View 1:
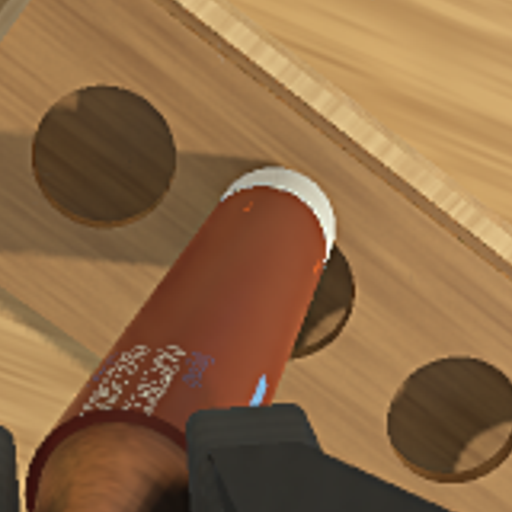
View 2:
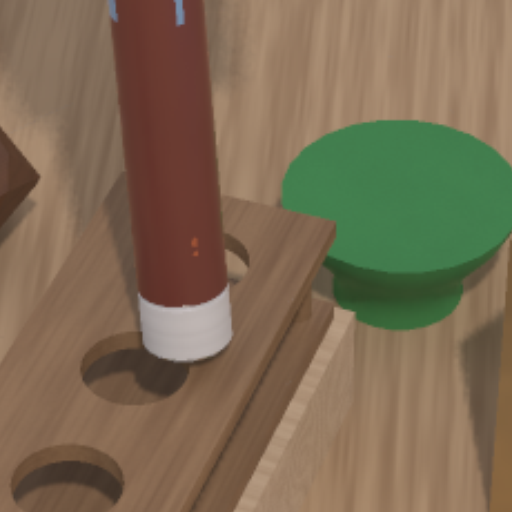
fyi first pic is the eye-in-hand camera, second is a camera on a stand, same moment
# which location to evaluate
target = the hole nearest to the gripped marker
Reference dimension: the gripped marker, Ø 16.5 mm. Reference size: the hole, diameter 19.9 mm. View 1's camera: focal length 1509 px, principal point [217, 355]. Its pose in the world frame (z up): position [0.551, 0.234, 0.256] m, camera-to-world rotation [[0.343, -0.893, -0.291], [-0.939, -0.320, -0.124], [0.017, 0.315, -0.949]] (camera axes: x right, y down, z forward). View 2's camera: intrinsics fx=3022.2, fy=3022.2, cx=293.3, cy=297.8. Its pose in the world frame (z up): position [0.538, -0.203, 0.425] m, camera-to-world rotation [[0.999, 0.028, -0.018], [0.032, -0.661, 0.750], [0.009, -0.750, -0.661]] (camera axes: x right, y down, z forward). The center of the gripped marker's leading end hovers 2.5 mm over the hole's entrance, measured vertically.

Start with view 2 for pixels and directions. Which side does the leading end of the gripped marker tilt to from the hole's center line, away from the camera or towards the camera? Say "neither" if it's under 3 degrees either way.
Towards
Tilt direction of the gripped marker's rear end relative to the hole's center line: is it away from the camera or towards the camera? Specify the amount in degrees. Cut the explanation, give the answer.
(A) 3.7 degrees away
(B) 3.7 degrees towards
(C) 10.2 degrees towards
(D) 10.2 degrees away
D
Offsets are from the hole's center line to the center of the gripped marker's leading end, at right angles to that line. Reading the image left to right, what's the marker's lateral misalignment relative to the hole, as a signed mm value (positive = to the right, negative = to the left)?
+9.8 mm
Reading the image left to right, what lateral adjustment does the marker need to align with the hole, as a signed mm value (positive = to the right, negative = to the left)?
-9.8 mm
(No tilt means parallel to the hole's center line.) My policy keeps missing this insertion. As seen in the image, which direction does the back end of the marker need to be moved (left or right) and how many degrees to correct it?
Right, 3.5 degrees
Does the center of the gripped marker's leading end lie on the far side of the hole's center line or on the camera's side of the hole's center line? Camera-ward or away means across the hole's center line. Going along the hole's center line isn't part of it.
Far side
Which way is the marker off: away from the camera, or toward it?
away
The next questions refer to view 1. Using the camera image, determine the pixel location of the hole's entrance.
[284, 293]
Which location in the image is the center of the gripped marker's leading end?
[276, 225]
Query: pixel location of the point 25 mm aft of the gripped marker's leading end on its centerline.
[249, 274]
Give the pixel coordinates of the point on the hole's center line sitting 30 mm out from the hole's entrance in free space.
[299, 361]
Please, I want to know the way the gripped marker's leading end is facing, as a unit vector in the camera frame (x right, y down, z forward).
[0.17, -0.32, 0.93]
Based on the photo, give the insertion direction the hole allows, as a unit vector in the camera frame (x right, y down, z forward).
[-0.02, -0.32, 0.95]
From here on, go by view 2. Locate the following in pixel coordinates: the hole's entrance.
[134, 368]
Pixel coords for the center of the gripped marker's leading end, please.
[187, 340]
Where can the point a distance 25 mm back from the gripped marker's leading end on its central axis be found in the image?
[176, 222]
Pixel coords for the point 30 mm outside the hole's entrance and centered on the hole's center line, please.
[130, 242]
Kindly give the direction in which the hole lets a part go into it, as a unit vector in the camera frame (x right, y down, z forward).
[-0.01, 0.75, 0.66]
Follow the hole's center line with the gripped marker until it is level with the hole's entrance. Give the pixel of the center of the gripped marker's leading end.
[188, 350]
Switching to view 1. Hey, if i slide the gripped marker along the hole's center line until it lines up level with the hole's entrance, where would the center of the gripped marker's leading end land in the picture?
[275, 220]
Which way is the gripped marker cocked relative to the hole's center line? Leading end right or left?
Right
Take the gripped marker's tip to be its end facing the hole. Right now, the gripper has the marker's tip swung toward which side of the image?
Right
